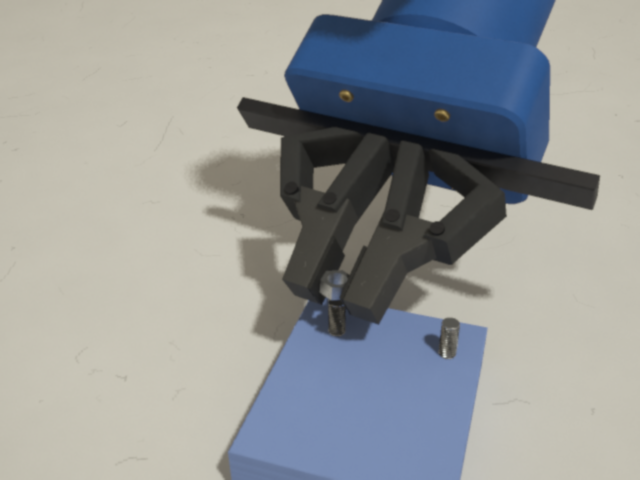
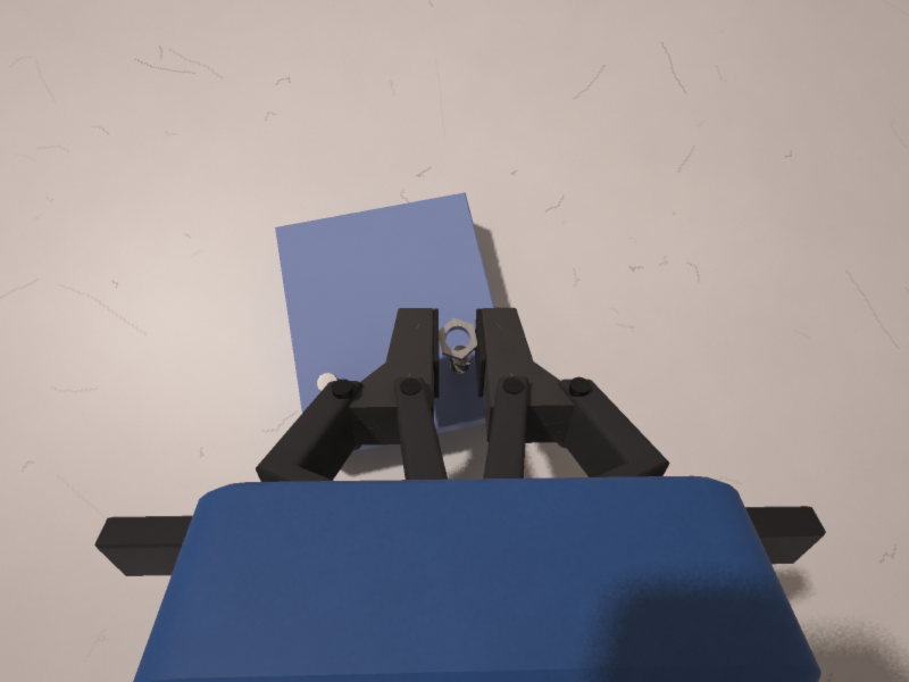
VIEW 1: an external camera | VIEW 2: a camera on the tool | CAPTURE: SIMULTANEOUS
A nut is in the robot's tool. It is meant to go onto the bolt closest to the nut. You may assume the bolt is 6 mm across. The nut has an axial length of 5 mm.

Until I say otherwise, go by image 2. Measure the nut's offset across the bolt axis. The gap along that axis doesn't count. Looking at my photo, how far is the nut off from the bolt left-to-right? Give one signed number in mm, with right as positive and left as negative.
-1.1 mm
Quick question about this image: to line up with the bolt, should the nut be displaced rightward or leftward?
It should be displaced rightward.
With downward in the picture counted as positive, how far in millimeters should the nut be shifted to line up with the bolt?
+2.3 mm
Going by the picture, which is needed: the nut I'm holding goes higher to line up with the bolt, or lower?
lower
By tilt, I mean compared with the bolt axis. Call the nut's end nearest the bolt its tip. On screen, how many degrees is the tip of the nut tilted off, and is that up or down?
5°, up
